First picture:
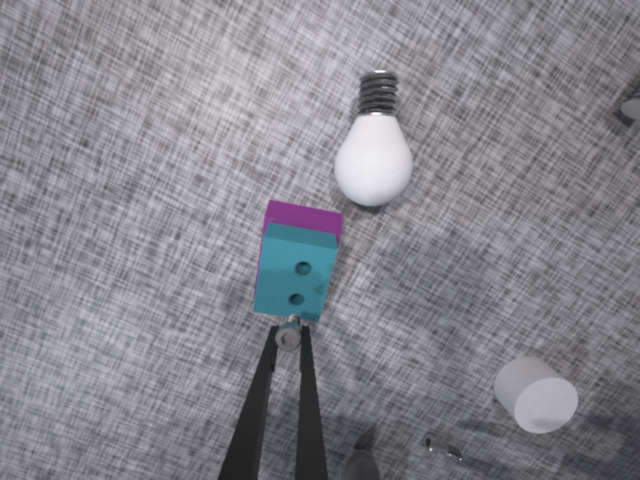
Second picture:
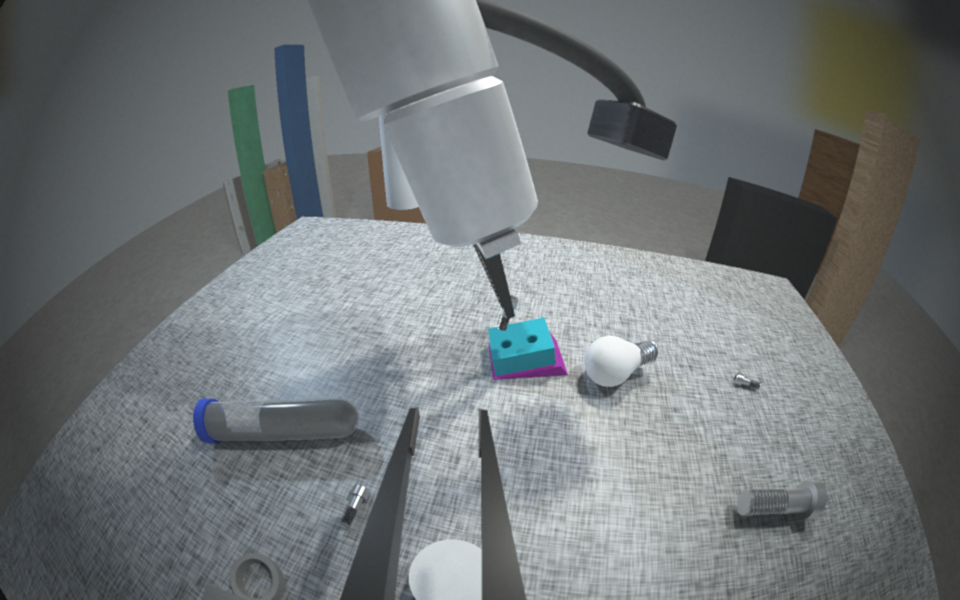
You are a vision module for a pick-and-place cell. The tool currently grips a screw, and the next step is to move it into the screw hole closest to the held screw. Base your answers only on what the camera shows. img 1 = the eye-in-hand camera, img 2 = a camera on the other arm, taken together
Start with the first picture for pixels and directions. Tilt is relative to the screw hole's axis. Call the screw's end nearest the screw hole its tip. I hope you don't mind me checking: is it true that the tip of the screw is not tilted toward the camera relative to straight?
Yes

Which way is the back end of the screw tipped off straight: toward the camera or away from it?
The back end is tipped toward the camera.

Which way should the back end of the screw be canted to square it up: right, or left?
It should be canted right.

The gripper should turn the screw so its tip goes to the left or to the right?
So the tip goes to the left.
